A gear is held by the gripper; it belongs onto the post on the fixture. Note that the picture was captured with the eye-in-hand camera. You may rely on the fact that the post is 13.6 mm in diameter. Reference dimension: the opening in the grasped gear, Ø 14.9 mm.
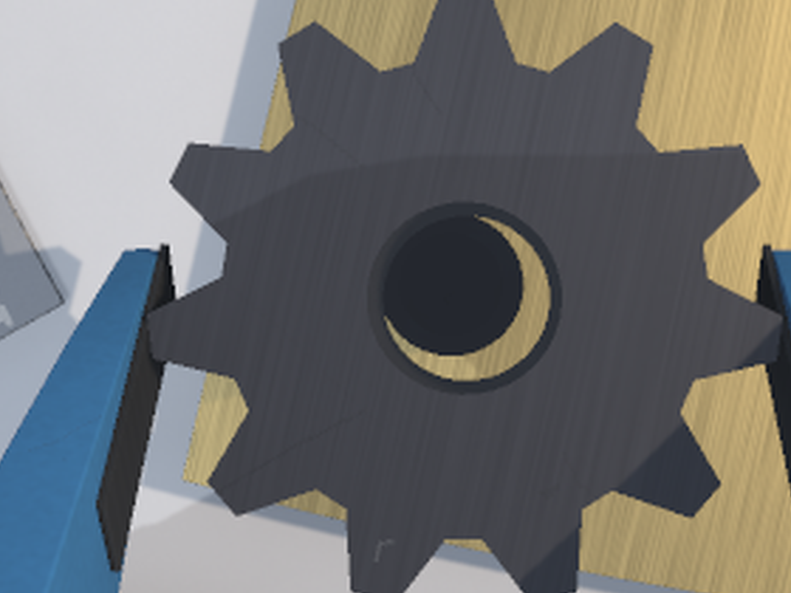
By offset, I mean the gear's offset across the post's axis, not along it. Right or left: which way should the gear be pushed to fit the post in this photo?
It should be pushed to the left.
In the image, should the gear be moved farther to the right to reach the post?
No
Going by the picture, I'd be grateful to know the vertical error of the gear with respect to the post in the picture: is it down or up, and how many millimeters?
Down, 1.3 mm
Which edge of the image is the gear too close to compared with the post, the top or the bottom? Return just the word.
bottom
